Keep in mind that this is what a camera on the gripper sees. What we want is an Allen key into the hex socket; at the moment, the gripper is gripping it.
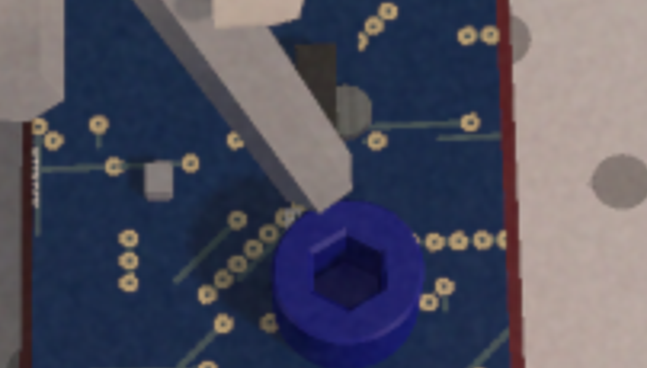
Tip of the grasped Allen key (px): [319, 179]
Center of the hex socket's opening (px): [347, 269]
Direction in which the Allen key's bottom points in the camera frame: [0.39, 0.20, 0.90]
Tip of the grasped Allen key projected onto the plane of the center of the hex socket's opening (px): [317, 273]
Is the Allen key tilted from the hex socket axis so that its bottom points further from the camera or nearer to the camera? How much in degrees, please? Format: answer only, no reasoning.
1 deg nearer
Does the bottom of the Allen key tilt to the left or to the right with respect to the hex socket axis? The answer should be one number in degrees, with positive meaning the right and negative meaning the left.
+17
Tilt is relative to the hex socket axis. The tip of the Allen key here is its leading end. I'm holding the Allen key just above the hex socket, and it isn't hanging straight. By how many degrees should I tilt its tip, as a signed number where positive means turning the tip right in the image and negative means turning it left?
-17°
